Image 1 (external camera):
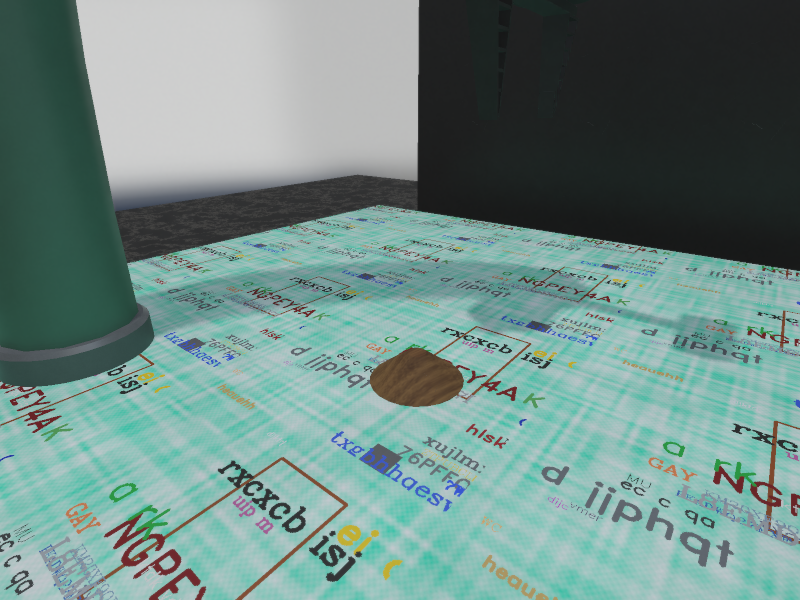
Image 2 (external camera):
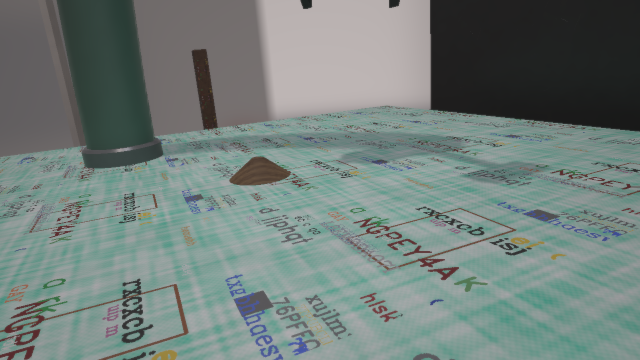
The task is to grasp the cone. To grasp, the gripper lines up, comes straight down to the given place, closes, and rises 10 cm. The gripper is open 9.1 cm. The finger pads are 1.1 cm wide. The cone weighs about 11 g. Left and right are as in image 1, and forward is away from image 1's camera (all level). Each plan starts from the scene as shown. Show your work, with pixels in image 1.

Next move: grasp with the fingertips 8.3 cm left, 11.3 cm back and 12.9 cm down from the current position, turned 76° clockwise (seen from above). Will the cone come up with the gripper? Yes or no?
Open fingertips: (316, 374) and (478, 408)
Their height above the table: 1.3 cm
Way in: clear.
Between the pads: nothing. They close 1.8 cm to the side of it.
Answer: No

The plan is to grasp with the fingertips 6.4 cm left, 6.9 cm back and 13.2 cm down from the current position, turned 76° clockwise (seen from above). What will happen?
Open fingertips: (356, 341) and (497, 366)
Their height above the table: 1.1 cm
Way in: clear.
The fingers overlap it by 0.6 cm from their tips.
They meet a corner or a slope.
That's too steep for friction to hold.
Answer: It slips out of the fingers as they lift.
